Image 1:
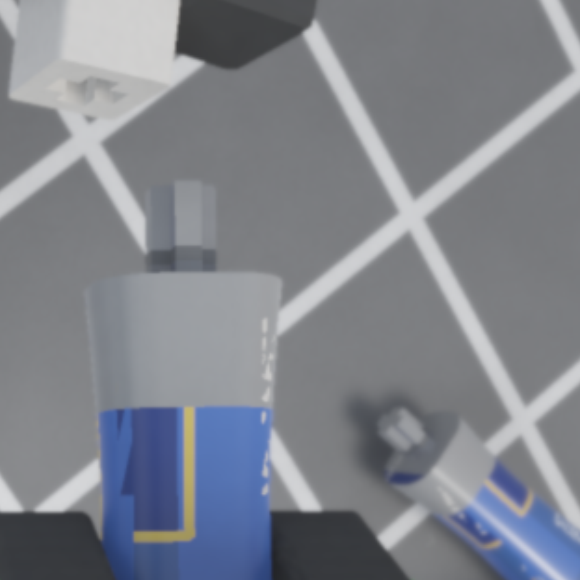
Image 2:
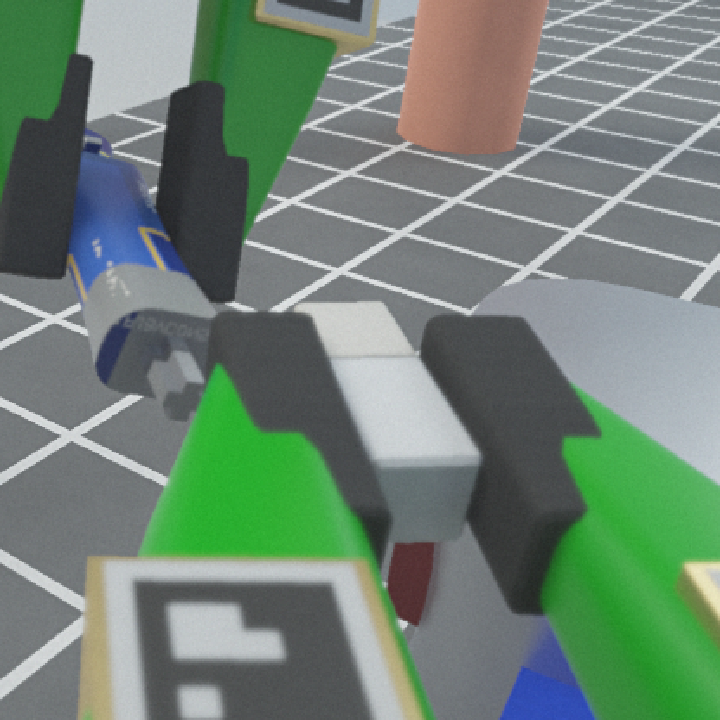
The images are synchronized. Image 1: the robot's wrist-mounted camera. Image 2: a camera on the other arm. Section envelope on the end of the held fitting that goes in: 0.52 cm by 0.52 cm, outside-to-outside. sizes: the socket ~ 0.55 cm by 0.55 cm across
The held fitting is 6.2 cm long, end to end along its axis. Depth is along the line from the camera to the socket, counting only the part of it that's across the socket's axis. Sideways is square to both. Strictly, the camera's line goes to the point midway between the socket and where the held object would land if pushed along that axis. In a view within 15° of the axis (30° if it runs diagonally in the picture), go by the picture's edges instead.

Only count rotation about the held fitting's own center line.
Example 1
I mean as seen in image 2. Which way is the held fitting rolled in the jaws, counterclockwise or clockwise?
clockwise
